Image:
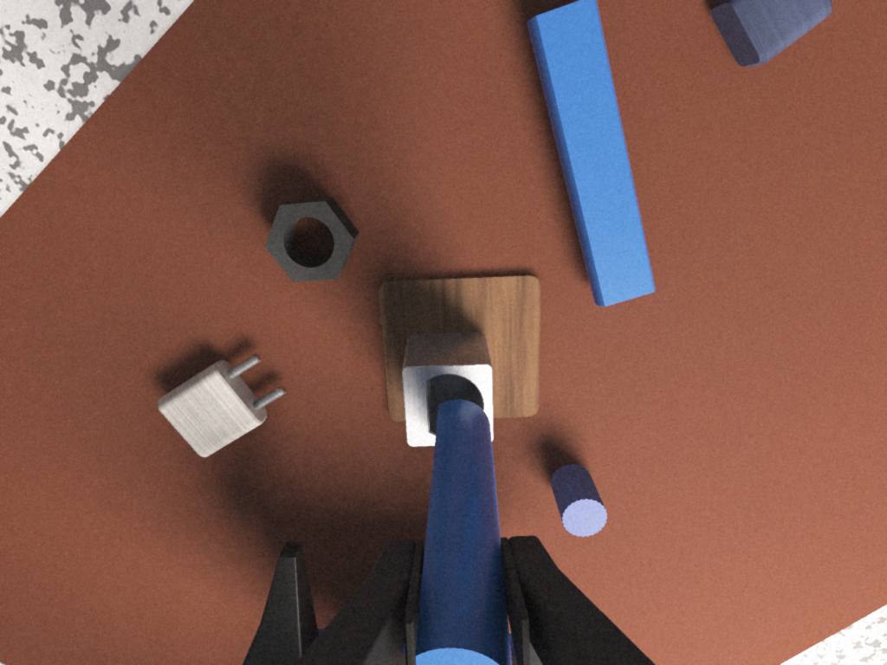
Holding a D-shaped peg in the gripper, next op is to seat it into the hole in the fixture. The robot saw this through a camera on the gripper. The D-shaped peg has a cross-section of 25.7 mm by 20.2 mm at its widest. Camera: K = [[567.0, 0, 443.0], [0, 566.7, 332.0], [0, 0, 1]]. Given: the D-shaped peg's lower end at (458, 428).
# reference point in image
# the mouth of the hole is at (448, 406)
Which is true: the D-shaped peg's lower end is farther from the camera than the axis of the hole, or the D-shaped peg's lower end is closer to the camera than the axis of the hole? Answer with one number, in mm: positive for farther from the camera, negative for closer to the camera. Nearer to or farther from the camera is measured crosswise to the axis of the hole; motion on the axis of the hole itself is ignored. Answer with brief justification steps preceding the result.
Tip at (458, 428), hole at (448, 406)
Gap along the axis ≈ 6.7 mm
Pushed straight in, it lands at (457, 420)
Its miss has a component of 14.4 px farther from the camera
Scale that way ≈ 2.21 px/mm
Offset = 14.4 / 2.21 = 6.5 mm
=> 6.5
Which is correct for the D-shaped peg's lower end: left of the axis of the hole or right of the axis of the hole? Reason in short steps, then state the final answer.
Tip at (458, 428), hole at (448, 406)
Gap along the axis ≈ 6.7 mm
Pushed straight in, it lands at (457, 420)
Its miss has a component of 8.5 px right
Scale that way ≈ 2.46 px/mm
Offset = 8.5 / 2.46 = 3.5 mm
=> Right
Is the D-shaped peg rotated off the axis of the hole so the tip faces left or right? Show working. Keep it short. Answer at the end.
Tip at (458, 428)
50 mm back along its center line: (456, 505)
If it were straight, that would be at (462, 505)
The difference has a component of 5.7 px left
At about 3.19 px/mm, that's 5.7 / 3.19 = 1.8 mm
Its tail end leans asin(1.8 / 50) = 2° that way, so its tip points right
=> Right
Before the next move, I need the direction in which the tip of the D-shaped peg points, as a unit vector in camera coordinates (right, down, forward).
[0.03, -0.32, 0.95]
